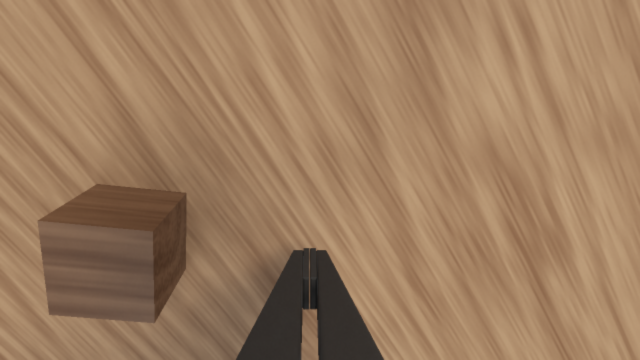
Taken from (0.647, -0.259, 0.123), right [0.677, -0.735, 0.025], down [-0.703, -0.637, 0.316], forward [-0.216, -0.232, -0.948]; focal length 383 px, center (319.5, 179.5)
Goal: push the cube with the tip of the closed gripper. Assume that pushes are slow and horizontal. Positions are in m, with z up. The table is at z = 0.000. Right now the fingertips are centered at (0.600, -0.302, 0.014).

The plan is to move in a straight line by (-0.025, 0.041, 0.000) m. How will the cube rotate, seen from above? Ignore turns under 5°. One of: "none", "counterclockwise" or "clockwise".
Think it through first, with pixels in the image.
The push goes from (309, 262) to (160, 236).
In the image, it goes mostly left.
The center of mass is at (123, 248).
The push's line passes above the center of mass.
Pushing left, above the center of mass, turns it counterclockwise.
Answer: counterclockwise
